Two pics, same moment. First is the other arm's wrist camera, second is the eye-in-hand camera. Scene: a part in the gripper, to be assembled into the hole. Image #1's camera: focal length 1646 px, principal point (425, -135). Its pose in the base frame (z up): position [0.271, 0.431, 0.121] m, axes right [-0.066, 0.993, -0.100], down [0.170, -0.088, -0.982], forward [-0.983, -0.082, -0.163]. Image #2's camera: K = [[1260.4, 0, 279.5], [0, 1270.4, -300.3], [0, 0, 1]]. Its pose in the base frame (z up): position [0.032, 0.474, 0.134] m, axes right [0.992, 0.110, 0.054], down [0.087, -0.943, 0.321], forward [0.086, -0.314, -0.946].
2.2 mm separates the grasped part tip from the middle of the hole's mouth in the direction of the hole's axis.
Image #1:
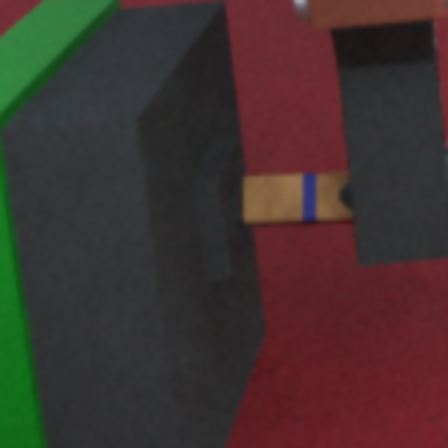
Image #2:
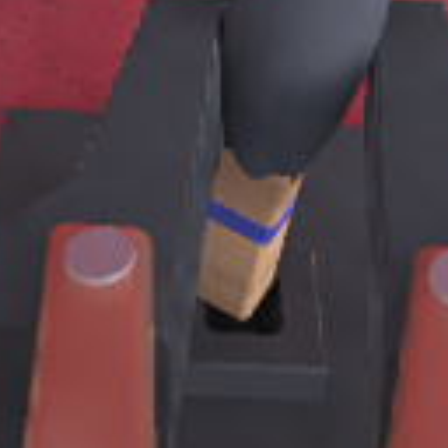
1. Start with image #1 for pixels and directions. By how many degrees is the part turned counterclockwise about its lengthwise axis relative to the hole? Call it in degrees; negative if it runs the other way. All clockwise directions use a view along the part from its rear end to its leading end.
-27
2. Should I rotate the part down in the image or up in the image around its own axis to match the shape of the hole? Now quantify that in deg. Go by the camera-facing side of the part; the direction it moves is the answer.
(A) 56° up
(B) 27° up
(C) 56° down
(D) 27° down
D
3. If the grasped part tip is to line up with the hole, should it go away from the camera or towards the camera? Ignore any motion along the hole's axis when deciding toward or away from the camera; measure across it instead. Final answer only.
Towards
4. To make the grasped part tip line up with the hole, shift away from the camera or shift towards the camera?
Towards
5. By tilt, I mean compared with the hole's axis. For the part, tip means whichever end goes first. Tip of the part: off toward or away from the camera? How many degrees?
Away, 7°
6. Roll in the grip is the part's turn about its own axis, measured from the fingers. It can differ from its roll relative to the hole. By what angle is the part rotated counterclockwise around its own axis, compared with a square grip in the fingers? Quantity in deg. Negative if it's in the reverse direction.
-21
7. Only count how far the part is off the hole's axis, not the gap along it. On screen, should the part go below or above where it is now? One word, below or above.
below
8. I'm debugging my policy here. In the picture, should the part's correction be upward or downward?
Downward
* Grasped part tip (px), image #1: (250, 201)
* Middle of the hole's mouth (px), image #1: (234, 207)
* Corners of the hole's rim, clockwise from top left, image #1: (235, 172), (241, 221), (232, 242), (226, 191)
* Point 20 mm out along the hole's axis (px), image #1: (369, 197)
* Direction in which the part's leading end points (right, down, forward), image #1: [-0.98, 0.08, 0.20]
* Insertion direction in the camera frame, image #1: [-0.99, 0.09, 0.08]
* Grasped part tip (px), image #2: (228, 284)
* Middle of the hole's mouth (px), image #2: (243, 302)
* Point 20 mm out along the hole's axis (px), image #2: (264, 131)
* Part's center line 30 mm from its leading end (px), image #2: (301, 24)
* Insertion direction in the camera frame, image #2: [-0.11, 0.94, 0.31]
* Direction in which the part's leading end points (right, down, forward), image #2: [-0.23, 0.92, 0.31]
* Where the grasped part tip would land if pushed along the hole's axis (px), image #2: (226, 302)
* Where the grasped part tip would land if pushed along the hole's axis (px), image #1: (236, 202)
